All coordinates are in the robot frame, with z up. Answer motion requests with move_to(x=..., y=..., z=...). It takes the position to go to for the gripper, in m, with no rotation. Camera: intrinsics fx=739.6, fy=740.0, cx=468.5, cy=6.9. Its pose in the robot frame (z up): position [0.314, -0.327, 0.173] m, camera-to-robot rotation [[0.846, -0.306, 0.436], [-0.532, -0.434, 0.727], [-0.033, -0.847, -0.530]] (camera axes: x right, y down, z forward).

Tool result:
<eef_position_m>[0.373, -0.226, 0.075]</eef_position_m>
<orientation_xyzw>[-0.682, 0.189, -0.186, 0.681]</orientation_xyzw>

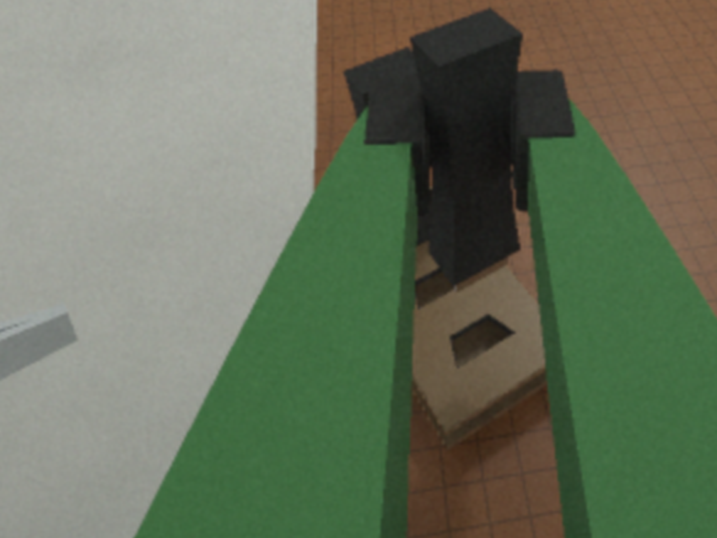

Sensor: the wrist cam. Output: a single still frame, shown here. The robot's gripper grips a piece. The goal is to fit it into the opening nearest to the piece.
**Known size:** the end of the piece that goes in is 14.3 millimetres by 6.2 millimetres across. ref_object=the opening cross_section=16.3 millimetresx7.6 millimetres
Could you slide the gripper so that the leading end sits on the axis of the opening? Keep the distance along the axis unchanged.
move_to(x=0.373, y=-0.226, z=0.075)

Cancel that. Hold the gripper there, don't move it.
move_to(x=0.373, y=-0.226, z=0.075)
